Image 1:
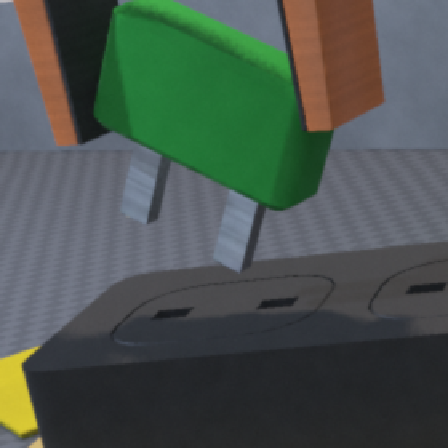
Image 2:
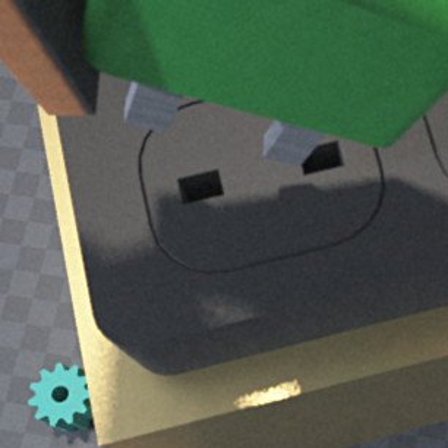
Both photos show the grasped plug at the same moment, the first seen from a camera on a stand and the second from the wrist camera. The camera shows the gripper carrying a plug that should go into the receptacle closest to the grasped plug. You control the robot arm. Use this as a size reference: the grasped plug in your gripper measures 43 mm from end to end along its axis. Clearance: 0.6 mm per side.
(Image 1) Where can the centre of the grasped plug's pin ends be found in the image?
(184, 241)

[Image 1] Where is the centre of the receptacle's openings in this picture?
(224, 308)

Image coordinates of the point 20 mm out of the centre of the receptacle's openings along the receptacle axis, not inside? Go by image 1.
(203, 211)

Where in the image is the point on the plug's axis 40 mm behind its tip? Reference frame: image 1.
(227, 55)

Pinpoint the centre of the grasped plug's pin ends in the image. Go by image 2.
(216, 135)

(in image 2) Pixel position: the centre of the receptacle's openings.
(261, 172)

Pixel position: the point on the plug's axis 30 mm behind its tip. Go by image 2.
(282, 21)

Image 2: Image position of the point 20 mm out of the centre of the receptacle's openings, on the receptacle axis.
(241, 109)

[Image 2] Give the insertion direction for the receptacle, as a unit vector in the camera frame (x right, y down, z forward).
[0.00, 0.24, 0.97]

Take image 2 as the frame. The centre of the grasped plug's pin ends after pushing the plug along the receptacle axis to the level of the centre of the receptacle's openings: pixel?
(232, 178)

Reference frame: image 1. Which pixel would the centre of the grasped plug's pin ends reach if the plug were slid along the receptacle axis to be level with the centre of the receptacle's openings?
(200, 310)

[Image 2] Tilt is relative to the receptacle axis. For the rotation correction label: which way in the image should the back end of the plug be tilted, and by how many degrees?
Left, 26°

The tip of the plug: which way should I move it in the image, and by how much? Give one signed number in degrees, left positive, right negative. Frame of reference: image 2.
-26°

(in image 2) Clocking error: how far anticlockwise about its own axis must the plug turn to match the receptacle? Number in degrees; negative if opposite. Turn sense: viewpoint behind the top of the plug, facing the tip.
15

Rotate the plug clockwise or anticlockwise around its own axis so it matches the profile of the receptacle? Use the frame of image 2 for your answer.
Anticlockwise

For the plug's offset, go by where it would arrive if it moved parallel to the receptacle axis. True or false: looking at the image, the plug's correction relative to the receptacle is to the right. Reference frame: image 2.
True

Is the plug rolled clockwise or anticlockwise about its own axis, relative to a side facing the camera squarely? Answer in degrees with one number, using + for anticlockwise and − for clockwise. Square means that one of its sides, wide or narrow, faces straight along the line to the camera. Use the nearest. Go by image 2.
23
